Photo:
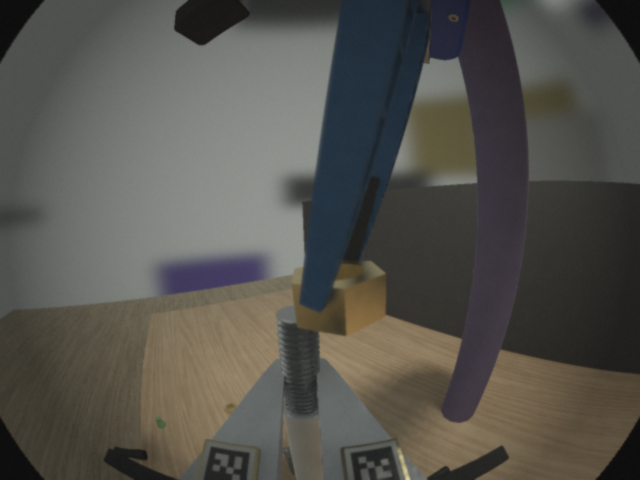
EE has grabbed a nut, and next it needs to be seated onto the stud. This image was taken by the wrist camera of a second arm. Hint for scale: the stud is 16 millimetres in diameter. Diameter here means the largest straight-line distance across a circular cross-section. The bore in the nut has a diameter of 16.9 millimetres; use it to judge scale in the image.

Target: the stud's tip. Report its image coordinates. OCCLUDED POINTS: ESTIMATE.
(297,312)
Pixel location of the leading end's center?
(338,312)
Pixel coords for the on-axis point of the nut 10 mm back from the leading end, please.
(337,282)
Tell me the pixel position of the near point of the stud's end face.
(295,321)
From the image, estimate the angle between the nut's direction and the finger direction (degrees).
19°
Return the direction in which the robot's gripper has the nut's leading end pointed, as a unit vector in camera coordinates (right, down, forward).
[0.08, 0.99, 0.15]
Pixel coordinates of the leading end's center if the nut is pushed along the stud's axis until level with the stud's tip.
(338,323)
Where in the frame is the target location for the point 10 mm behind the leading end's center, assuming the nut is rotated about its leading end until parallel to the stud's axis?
(339,282)
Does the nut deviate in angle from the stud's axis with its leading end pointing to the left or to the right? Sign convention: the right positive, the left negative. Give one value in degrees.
4
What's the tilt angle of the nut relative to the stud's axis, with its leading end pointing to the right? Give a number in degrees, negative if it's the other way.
4
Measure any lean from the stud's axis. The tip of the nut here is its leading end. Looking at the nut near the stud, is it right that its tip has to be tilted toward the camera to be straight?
Yes
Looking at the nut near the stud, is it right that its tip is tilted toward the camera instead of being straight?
No
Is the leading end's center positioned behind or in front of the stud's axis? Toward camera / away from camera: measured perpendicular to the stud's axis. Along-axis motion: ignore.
In front
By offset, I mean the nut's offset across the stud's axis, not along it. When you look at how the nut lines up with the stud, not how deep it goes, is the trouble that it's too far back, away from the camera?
No
